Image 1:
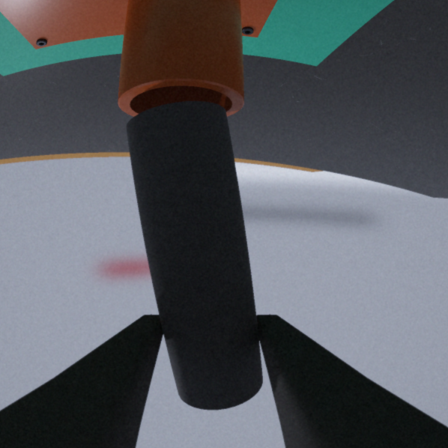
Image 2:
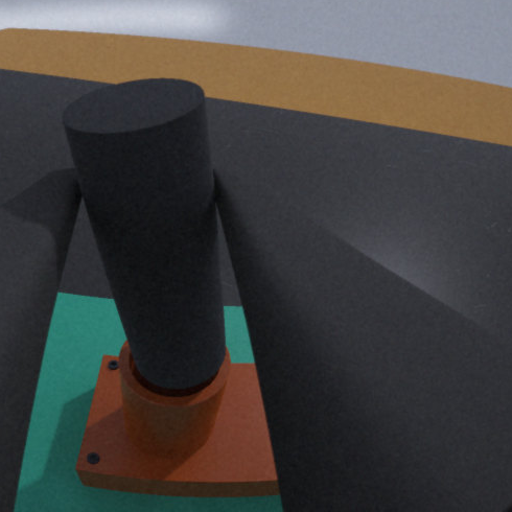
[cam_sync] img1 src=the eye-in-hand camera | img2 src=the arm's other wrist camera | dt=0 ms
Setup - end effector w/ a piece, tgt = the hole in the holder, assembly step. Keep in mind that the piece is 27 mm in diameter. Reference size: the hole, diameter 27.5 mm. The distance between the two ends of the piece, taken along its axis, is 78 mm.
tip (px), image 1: [176, 120]
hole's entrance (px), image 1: [181, 105]
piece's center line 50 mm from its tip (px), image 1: [205, 300]
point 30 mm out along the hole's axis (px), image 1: [180, 213]
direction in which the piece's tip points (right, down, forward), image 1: [-0.16, -0.96, -0.21]
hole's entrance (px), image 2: [174, 359]
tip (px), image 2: [179, 350]
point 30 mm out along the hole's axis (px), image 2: [179, 294]
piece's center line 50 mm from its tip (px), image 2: [154, 221]
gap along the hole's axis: 4.3 mm
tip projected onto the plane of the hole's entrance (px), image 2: [179, 358]
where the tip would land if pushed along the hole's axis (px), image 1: [176, 106]

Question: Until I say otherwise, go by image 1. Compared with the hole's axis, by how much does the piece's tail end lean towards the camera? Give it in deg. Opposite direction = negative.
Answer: 1

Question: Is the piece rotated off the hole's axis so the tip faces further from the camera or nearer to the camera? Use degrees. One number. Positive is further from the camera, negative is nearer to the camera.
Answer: 1

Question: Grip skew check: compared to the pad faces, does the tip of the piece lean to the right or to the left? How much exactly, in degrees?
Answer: left, 9 degrees
